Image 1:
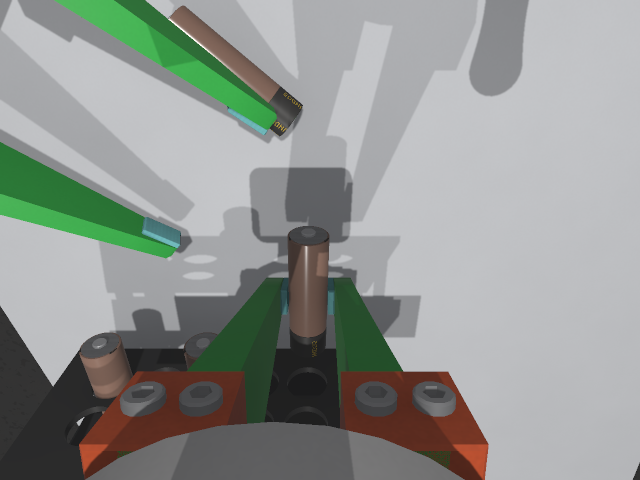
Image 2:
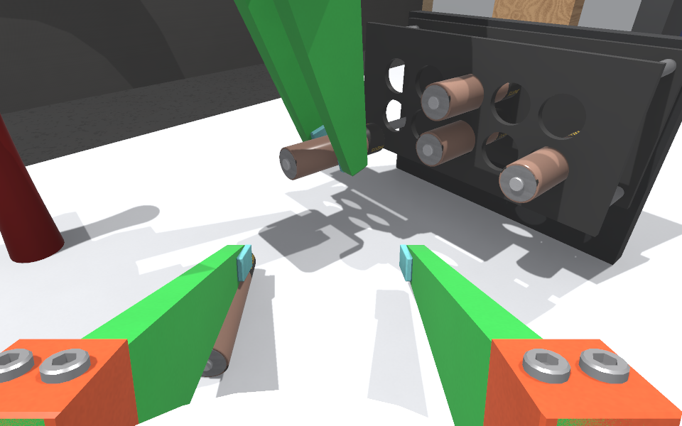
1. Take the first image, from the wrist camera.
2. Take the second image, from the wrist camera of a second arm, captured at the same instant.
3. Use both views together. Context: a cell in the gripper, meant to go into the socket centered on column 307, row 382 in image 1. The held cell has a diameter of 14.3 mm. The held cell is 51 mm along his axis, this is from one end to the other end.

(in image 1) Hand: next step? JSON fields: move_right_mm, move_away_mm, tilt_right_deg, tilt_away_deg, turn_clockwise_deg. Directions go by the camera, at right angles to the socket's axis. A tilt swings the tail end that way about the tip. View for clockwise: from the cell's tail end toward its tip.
{"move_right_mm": -0.6, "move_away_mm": -8.1, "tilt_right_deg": -1, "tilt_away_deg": 0, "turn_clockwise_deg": 0}
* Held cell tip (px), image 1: x=307, y=345
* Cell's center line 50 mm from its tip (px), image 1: x=308, y=234
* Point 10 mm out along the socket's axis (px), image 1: x=306, y=364
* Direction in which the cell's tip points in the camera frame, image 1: [-0.02, 0.87, 0.49]
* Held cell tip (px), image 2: x=374, y=137
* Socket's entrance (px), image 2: x=393, y=116
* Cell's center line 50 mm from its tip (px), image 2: x=287, y=164
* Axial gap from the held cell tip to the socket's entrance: 12 mm
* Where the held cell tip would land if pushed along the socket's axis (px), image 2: x=392, y=131
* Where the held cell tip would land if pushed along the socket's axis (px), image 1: x=308, y=366
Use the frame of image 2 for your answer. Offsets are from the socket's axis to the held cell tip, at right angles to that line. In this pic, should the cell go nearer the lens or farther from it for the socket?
Nearer
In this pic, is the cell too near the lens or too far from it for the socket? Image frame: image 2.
Too far
